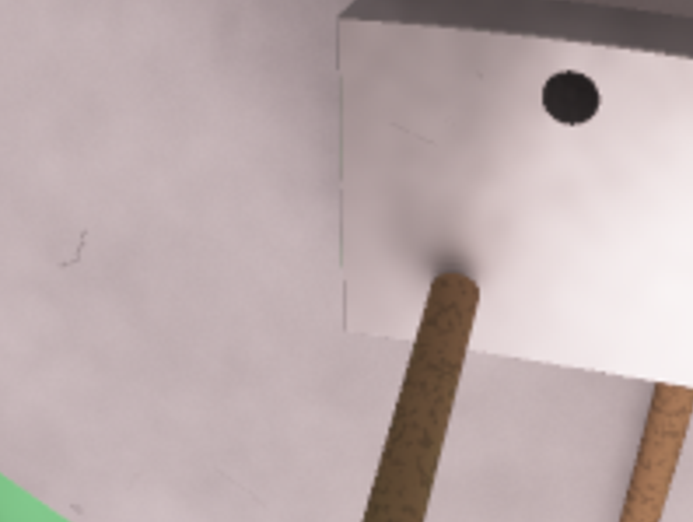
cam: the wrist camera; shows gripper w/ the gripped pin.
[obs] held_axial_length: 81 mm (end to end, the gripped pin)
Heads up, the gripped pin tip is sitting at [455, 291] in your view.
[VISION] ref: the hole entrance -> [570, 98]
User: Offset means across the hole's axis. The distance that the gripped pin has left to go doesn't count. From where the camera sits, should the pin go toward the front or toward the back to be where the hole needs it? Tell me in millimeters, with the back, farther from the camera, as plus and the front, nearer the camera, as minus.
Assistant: -40 mm
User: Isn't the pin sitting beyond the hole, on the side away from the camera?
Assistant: Yes
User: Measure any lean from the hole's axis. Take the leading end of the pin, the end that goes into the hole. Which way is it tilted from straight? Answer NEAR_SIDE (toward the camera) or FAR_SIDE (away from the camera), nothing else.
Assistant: NEAR_SIDE
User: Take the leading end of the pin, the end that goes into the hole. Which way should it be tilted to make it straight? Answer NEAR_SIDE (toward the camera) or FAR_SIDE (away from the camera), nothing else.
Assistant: FAR_SIDE
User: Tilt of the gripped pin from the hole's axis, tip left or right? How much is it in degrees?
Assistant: left, 5°
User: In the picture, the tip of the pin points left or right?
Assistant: left
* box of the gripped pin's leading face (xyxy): [431, 272, 480, 308]
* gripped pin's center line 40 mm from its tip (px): [404, 478]
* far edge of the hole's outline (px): [561, 123]
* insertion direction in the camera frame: [0.24, -0.61, 0.75]
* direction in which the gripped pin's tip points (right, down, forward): [0.22, -0.77, 0.60]
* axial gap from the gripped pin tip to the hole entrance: 1 mm
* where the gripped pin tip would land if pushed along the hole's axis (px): [456, 287]
